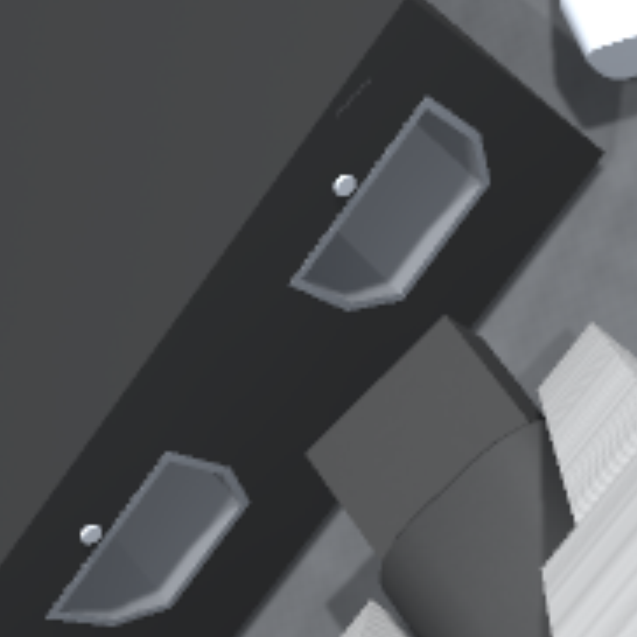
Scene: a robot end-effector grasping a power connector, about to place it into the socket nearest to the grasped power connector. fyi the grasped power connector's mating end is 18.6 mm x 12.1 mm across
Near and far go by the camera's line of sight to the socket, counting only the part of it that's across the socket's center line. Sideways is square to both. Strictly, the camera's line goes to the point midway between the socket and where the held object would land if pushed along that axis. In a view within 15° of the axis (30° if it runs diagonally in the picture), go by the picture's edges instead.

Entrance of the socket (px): (403, 217)
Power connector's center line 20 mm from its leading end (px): (521, 553)
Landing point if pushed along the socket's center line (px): (349, 340)
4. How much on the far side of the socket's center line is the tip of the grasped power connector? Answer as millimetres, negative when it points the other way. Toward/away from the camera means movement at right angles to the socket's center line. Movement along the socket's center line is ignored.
7
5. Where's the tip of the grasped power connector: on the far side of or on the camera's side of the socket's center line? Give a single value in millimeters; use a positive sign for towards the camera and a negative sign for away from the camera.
-7
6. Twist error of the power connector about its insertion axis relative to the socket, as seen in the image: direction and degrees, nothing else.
clockwise 3.9°
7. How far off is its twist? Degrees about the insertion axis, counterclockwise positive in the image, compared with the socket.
-3.9
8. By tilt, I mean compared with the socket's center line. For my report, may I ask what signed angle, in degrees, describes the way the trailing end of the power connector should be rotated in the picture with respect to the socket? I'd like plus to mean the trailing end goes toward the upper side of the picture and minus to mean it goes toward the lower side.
+6.3°
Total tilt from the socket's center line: 6.6°
